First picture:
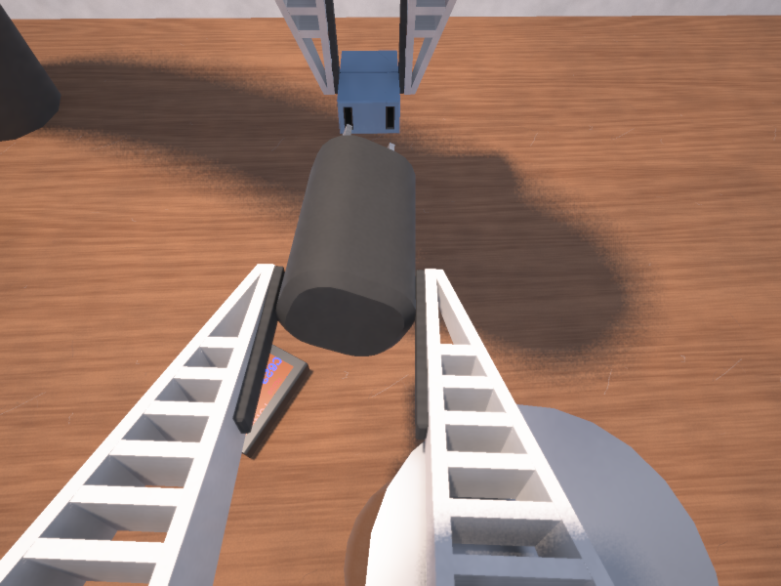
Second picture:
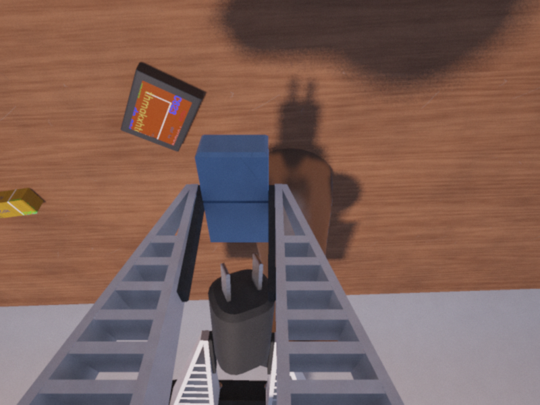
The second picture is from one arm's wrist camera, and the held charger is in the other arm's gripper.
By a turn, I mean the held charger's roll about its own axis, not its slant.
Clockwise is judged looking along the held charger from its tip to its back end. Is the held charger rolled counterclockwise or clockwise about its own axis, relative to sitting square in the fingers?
counterclockwise
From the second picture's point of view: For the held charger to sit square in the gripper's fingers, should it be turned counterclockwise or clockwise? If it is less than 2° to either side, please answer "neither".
clockwise
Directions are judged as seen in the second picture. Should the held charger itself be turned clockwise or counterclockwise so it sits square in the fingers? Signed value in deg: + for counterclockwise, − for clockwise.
-24
